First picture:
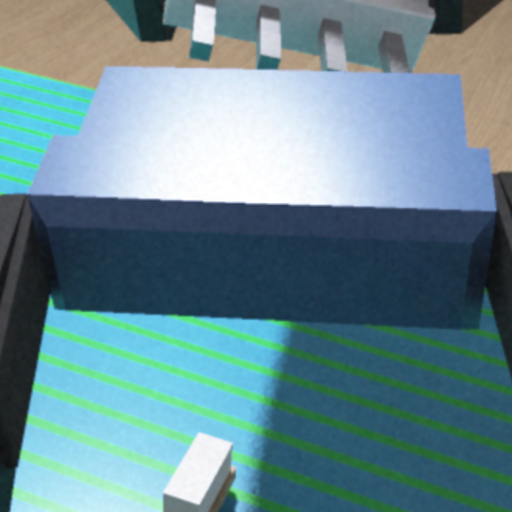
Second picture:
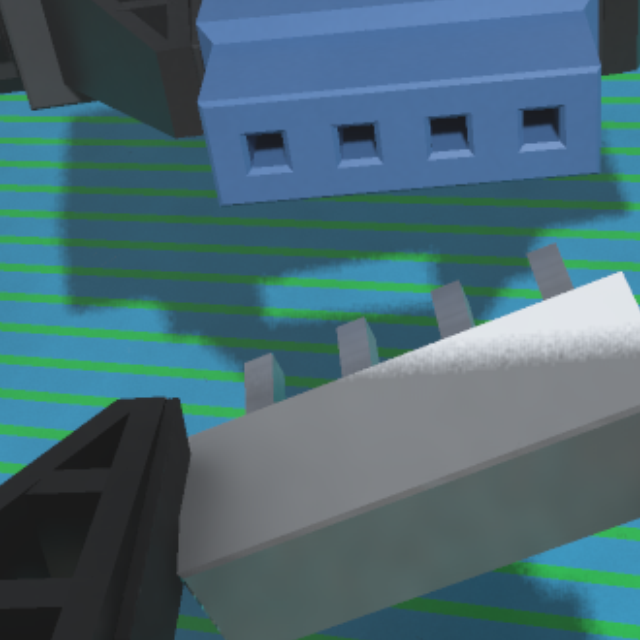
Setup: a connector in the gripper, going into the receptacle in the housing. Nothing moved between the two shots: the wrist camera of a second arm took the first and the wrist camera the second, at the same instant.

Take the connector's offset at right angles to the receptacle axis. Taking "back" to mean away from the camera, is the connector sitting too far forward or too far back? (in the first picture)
too far back
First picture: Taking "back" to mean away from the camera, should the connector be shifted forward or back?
forward
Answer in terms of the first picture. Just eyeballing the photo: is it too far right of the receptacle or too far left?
It's too far right.
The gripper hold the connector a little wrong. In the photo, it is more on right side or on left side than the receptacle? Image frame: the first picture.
Right side
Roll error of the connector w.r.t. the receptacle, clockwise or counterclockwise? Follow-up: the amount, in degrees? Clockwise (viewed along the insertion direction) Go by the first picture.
counterclockwise, 16°
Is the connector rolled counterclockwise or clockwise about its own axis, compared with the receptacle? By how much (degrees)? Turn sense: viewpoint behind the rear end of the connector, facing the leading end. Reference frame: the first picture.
counterclockwise, 16°
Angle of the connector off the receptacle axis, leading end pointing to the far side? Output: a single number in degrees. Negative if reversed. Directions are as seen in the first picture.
+1
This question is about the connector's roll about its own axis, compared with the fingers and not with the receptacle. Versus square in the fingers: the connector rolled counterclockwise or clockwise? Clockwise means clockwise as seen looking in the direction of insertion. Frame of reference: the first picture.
counterclockwise
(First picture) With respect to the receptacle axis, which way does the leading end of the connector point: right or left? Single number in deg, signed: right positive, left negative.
+6
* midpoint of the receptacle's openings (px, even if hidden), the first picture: (281, 112)
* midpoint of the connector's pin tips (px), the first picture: (301, 71)
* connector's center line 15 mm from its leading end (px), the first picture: (297, 6)
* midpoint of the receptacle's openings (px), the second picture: (403, 140)
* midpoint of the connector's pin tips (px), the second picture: (402, 315)
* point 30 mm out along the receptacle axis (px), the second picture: (406, 347)
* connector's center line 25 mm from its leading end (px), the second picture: (444, 529)
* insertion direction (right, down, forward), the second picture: [-0.01, -0.63, 0.77]
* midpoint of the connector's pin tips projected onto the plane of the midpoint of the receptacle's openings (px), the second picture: (401, 204)
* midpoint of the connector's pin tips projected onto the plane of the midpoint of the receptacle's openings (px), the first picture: (290, 161)
